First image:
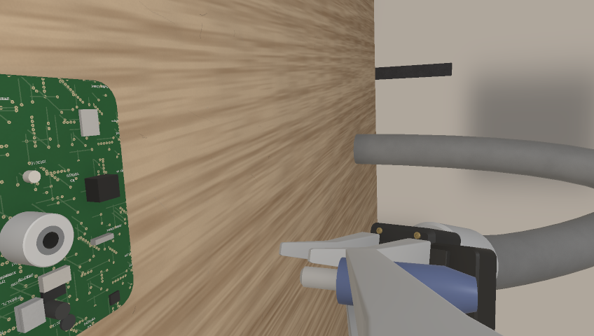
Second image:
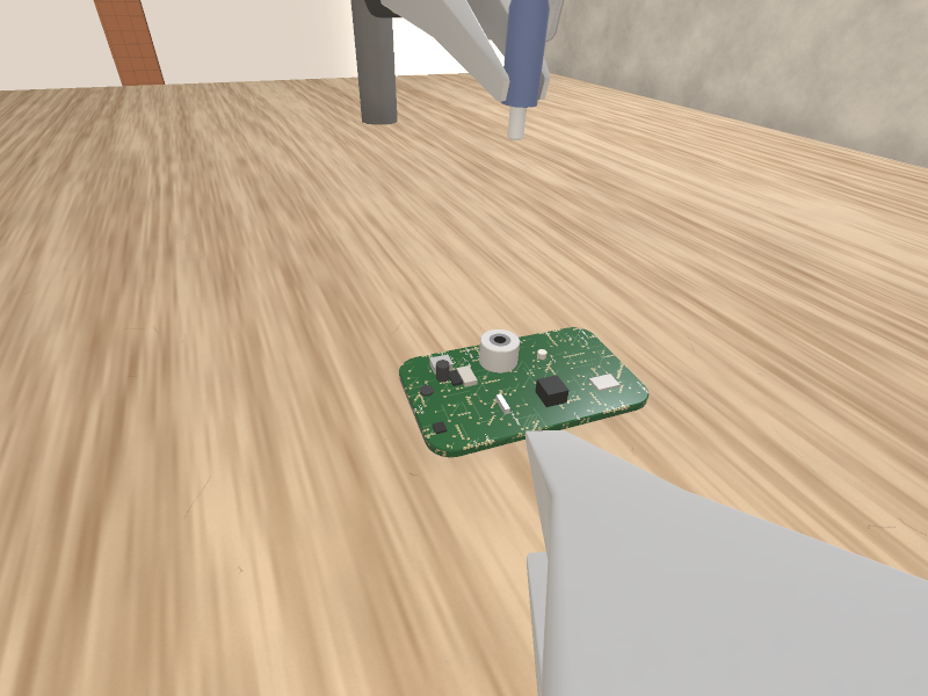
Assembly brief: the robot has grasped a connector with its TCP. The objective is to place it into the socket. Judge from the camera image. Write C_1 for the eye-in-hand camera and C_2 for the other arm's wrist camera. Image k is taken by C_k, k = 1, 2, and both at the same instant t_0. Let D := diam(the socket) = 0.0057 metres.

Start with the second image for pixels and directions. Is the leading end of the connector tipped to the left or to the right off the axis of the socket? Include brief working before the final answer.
Leading end at [515, 139]
30 mm back along its center line: [526, 34]
If it were straight, that would be at [523, 34]
The difference has a component of 2.6 px to the right
At about 3.32 px/mm, that's 2.6 / 3.32 = 0.8 mm
Its tail end leans asin(0.8 / 30) = 2° that way, so its leading end points to the left
Final answer: Left
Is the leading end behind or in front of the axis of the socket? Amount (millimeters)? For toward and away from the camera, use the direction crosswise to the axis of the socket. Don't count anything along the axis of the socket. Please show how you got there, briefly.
The second image: leading end at [515, 139], socket at [500, 339]
The first image: leading end at [302, 276], socket at [50, 240]
Let g be the gap along the axis, d the offset away from the second image's camera, and s the offset to the right in the second image
s ≈ -0.8 mm
In the second image it looks 68.0 mm out along the axis: 0.82 g + 0.57 d = 68.0
In the first image it looks 60.3 mm out along the axis: 0.62 g - 0.79 d = 60.3
Solving: g = 88.0 mm, d = -7.3 mm
Final answer: 7.3 mm in front
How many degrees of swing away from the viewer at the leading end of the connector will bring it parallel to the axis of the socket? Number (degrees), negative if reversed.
-1
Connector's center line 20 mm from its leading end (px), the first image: [375, 283]
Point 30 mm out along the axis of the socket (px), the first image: [119, 249]
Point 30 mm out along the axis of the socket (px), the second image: [505, 281]
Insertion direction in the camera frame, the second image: [-0.03, 0.81, 0.59]
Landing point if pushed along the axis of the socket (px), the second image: [497, 349]
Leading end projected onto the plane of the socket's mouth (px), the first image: [69, 245]
